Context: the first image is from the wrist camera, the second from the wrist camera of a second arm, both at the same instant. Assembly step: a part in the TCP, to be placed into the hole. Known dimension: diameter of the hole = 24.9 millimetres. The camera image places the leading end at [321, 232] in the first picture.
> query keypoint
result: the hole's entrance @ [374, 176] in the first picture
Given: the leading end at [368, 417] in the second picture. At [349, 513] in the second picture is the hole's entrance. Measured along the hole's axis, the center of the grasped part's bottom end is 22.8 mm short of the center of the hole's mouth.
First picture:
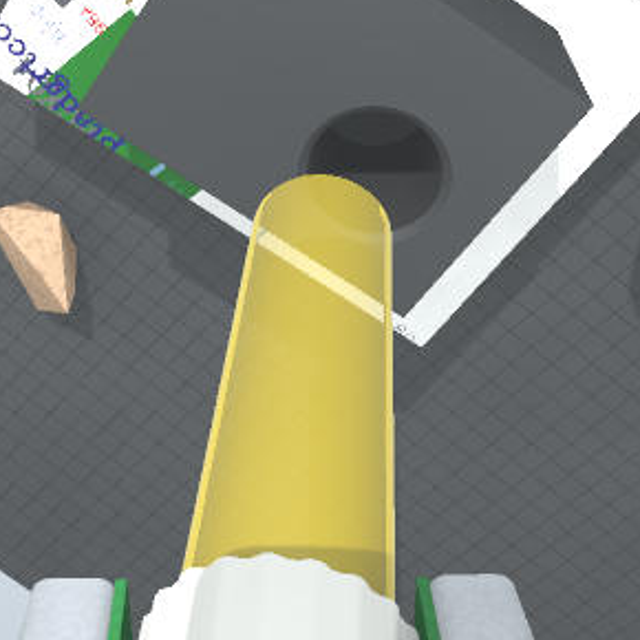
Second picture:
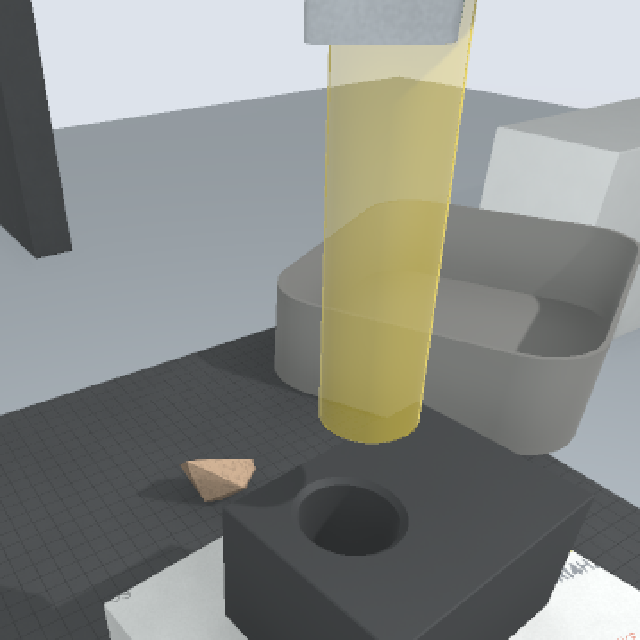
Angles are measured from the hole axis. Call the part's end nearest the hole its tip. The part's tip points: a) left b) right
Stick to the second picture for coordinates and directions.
b

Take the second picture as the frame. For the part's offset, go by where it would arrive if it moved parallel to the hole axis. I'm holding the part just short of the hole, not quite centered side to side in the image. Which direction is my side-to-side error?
Rightward.

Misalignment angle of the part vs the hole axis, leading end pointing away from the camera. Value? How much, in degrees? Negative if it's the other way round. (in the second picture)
-1

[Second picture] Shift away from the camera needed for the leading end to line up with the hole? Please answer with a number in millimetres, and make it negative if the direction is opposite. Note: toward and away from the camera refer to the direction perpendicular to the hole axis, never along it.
-9

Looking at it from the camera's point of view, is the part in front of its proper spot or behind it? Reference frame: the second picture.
behind

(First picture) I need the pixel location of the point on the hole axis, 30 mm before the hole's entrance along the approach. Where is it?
[374, 260]

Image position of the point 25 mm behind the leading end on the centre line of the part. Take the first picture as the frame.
[312, 323]

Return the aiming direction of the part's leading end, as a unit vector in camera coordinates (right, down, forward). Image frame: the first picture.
[0.13, -0.43, 0.89]

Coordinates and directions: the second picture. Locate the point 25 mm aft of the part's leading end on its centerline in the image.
[376, 317]

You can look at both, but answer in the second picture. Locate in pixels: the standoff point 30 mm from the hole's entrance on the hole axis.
[363, 411]

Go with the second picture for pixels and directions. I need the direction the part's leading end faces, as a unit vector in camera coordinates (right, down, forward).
[0.07, 0.80, 0.60]

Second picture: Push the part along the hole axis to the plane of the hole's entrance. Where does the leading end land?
[357, 491]

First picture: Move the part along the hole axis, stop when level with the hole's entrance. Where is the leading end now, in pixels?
[327, 171]
